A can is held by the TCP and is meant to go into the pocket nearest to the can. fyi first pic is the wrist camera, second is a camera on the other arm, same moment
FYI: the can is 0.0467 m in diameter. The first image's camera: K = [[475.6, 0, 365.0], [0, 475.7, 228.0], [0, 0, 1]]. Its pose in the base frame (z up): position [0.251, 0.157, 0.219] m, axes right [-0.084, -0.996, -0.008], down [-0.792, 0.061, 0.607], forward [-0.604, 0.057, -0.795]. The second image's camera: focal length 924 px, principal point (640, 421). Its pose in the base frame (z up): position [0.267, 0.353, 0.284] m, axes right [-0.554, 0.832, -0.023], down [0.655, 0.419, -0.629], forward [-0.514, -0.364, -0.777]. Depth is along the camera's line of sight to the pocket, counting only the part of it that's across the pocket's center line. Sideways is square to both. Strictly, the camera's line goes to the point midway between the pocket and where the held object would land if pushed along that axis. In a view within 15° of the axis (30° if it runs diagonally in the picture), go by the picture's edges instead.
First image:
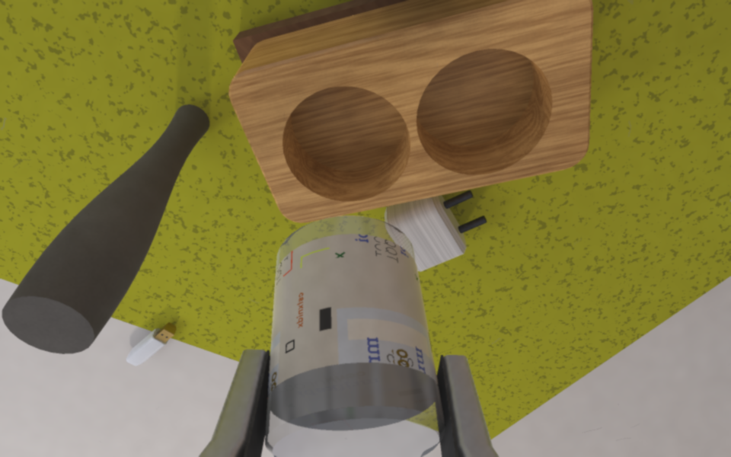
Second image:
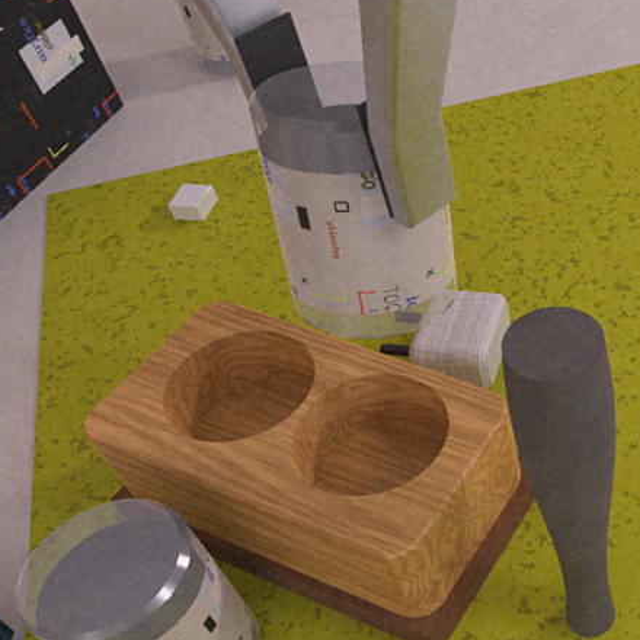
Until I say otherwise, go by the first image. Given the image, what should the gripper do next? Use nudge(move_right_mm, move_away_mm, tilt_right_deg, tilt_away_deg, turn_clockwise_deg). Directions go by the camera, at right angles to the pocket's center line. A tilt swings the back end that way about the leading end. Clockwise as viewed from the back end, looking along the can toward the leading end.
nudge(-2.7, -18.0, -6, -11, 0)
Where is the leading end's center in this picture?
(345, 257)
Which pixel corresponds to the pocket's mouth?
(346, 148)
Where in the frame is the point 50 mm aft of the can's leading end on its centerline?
(354, 402)
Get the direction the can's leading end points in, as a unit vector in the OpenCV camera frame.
[-0.07, -0.75, 0.66]
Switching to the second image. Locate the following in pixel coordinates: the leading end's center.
(378, 298)
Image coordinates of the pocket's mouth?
(371, 431)
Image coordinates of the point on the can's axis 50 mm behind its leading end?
(351, 134)
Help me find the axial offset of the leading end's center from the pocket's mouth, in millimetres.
44.6 mm
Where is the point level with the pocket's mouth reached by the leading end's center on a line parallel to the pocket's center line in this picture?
(410, 396)
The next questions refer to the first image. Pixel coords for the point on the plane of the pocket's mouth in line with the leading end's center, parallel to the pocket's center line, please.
(350, 187)
